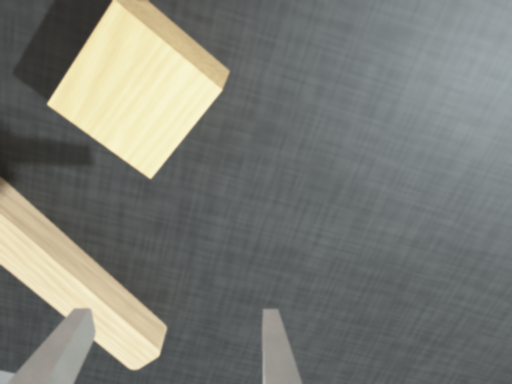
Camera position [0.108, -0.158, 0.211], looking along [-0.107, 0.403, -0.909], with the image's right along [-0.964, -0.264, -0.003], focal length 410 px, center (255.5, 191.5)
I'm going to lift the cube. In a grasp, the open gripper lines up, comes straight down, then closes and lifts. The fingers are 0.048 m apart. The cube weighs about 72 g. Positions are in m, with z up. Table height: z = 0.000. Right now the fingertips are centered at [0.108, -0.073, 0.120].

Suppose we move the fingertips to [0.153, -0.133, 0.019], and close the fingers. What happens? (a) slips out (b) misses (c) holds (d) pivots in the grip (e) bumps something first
a

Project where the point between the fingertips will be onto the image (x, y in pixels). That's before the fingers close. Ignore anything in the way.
[143, 32]

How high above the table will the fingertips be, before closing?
0.019 m

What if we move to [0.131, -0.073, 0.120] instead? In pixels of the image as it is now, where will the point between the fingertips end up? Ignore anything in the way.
[97, 303]

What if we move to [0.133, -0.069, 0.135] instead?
[68, 351]

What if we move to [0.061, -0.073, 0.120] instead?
[335, 353]
